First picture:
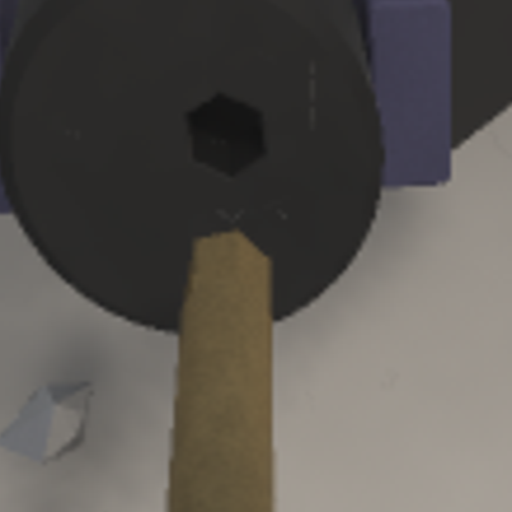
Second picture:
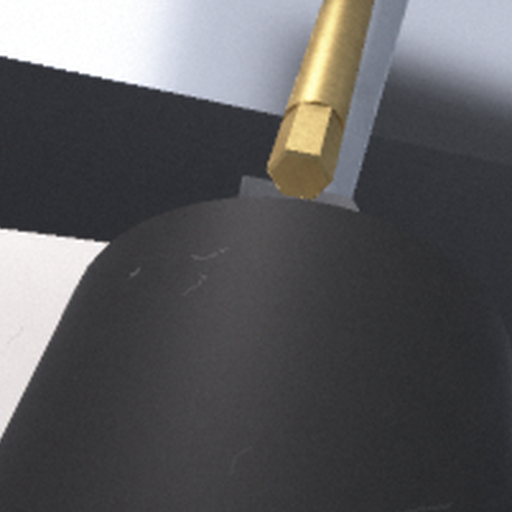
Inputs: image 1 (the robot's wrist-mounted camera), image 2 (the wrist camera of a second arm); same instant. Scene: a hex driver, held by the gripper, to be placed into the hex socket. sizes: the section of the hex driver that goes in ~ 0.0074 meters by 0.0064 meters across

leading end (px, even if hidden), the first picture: (228, 267)
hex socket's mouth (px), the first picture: (226, 137)
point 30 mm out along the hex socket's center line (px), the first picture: (231, 277)
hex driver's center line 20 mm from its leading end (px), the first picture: (224, 382)
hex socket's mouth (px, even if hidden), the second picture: (252, 332)
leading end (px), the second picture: (299, 177)
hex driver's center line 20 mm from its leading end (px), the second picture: (325, 84)
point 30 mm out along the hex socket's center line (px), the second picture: (301, 138)
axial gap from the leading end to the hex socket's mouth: 24.8 mm
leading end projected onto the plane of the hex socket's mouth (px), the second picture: (258, 345)
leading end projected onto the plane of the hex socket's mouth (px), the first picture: (224, 153)

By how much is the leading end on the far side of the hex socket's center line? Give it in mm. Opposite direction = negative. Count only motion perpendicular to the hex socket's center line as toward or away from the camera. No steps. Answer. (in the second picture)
1.4

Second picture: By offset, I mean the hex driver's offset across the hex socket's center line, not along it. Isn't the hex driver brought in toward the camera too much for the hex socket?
No

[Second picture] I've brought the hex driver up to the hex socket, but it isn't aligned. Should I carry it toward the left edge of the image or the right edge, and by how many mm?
The left edge, 0.8 mm

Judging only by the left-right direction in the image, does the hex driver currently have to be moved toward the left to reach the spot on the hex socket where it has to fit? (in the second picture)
Yes

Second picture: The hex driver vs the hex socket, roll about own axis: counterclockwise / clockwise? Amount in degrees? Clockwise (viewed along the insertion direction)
clockwise, 20°

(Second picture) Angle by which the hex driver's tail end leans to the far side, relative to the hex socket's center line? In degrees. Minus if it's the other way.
-1

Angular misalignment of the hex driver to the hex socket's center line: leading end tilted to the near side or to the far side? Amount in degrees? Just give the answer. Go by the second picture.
far side, 1°

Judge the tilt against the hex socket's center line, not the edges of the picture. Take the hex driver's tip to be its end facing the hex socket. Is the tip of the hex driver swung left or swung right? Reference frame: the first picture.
It's swung right.

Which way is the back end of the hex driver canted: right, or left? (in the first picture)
It's canted left.
